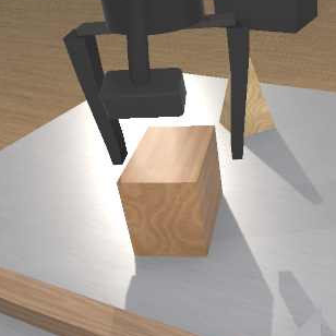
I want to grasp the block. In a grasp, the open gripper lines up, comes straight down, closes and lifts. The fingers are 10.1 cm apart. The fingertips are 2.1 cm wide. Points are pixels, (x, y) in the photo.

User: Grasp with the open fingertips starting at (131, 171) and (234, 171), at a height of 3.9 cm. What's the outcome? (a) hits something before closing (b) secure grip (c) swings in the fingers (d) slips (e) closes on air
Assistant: b
